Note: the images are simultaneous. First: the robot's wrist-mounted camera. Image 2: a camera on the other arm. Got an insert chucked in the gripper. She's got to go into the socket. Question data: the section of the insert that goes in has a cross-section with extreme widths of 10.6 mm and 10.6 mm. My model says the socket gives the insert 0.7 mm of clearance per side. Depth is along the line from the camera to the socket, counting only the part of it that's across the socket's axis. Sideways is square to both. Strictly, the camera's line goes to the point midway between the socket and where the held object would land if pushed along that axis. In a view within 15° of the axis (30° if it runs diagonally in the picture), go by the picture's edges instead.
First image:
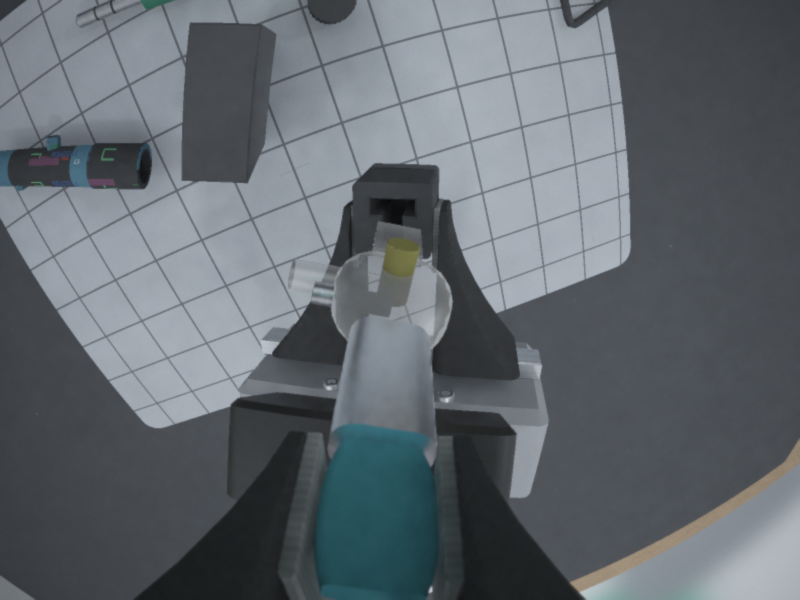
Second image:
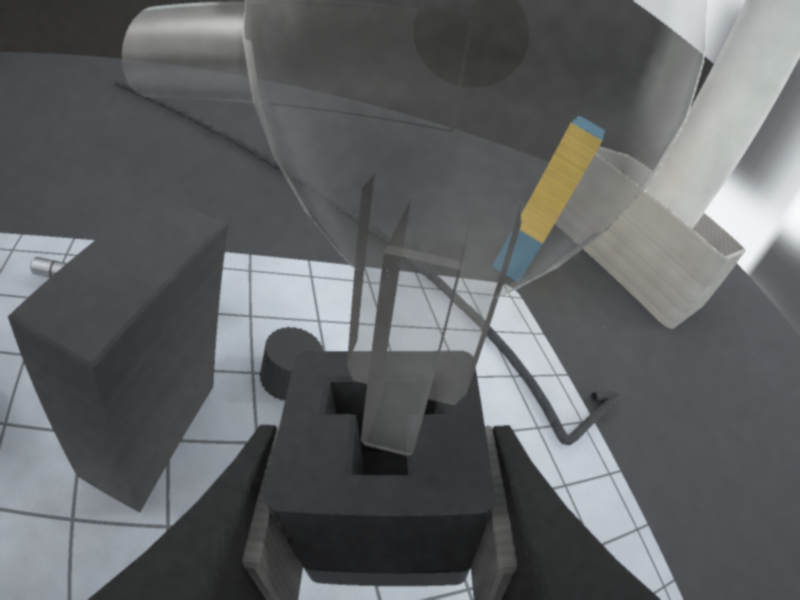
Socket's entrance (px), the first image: (392, 221)
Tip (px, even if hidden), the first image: (395, 242)
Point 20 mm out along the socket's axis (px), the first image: (376, 250)
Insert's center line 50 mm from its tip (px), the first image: (387, 366)
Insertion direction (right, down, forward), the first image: [0.16, -0.49, 0.86]
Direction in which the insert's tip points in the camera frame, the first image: [0.02, -0.49, 0.87]
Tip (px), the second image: (399, 407)
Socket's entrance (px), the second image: (381, 422)
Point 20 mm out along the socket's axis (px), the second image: (369, 249)
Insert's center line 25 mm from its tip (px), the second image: (458, 100)
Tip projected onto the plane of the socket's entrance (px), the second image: (400, 450)
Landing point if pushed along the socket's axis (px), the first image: (399, 233)

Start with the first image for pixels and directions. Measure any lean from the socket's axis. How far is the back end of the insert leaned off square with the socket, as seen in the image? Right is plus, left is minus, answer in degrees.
7°

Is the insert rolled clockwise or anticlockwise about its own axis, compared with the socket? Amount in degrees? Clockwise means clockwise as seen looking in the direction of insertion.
Clockwise, 12°

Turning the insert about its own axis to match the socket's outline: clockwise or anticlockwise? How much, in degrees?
Anticlockwise, 12°

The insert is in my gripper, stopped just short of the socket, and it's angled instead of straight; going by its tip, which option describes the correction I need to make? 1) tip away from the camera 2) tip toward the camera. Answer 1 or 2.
2

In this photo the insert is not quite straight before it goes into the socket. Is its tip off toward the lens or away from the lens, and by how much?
Away from the lens, 4°

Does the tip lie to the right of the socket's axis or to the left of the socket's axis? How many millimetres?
Right, 3 mm

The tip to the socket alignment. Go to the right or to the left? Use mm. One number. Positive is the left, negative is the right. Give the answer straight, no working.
+3

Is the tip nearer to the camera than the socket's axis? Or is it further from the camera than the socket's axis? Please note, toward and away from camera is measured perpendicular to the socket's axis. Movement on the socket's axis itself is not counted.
Further

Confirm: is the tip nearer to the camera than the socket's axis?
No

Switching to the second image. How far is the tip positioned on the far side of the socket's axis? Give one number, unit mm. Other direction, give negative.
-4
